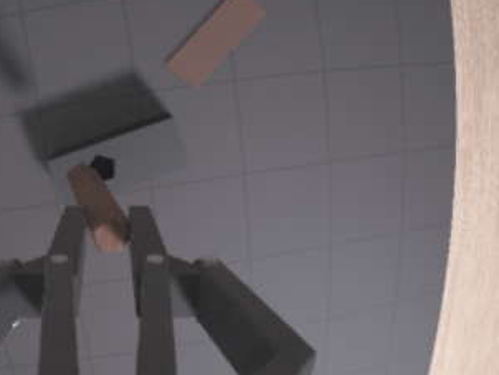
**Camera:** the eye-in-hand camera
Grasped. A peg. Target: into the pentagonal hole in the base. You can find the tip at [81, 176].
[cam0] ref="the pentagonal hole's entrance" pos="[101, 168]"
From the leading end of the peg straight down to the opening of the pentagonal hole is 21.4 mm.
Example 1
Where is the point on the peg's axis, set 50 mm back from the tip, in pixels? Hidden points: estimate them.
[99, 212]
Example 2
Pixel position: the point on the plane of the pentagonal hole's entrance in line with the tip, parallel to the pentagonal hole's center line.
[83, 166]
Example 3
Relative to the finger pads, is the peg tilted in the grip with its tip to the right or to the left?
left
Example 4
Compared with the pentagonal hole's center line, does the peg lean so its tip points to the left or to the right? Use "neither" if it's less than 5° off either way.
left
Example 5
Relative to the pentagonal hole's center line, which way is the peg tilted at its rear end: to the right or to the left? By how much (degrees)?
right, 11.3°
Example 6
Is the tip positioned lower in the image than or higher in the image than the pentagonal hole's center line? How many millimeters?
higher, 1 mm
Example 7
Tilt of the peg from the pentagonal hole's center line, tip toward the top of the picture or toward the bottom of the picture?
up
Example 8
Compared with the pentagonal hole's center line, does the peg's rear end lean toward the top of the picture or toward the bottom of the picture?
down
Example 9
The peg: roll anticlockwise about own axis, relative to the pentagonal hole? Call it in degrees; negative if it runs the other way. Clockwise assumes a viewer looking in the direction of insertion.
-19.8
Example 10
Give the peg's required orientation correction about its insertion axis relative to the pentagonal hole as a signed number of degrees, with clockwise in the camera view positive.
-19.8°
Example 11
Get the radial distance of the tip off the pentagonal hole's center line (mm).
10 mm
